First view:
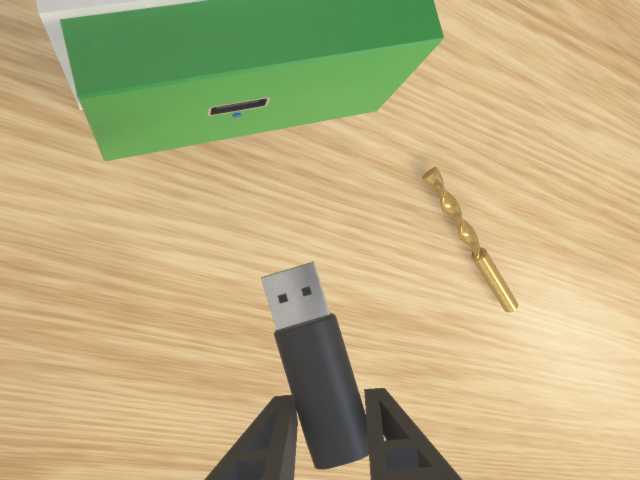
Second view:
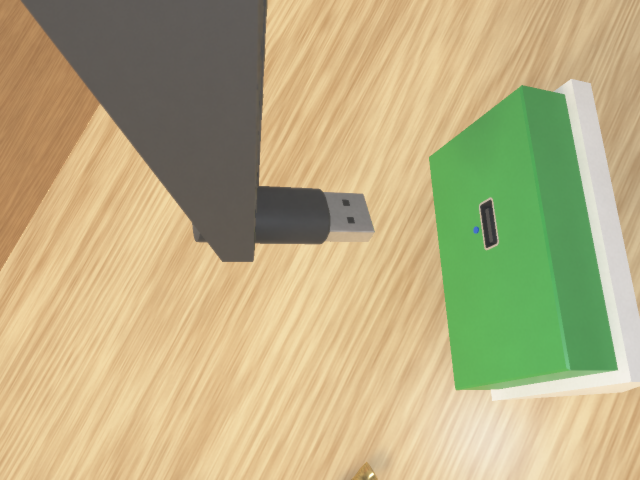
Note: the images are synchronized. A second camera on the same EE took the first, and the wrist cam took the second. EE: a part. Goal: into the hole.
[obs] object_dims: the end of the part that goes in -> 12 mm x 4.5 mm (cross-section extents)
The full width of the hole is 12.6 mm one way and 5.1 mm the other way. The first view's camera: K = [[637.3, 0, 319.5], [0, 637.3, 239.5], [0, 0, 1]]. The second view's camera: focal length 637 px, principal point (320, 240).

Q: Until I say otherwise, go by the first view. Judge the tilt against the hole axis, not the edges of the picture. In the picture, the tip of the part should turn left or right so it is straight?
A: right
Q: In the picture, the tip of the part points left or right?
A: left
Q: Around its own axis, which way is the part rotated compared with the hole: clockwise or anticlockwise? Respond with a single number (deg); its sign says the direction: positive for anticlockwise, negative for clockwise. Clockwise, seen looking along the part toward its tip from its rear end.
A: 17
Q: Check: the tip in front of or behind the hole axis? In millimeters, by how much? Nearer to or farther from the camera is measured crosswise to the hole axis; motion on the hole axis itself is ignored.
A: 0.3 mm behind
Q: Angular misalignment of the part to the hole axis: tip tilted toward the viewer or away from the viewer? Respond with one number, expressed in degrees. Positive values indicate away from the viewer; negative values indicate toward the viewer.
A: -3
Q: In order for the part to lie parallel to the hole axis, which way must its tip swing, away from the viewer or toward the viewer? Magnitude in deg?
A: 3 degrees away
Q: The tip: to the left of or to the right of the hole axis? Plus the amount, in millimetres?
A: 1.8 mm right
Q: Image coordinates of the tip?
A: (287, 269)
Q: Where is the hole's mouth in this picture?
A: (238, 106)
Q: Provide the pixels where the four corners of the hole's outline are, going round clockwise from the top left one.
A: (211, 107), (268, 97), (264, 105), (209, 115)
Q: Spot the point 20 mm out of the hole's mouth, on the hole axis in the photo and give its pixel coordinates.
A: (260, 193)
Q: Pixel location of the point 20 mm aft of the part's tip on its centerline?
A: (314, 357)
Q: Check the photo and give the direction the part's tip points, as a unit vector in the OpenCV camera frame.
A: [-0.29, -0.96, 0.03]
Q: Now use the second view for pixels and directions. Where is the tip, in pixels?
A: (366, 217)
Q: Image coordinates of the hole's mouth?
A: (488, 223)
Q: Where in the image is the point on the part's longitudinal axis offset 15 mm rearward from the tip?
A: (309, 216)
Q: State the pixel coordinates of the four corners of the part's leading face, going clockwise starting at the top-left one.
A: (363, 192), (375, 232), (368, 242), (357, 203)
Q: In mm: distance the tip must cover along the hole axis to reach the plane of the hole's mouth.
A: 37.5 mm
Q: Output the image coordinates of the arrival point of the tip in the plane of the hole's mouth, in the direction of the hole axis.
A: (489, 230)
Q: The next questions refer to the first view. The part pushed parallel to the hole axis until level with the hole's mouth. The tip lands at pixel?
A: (246, 105)
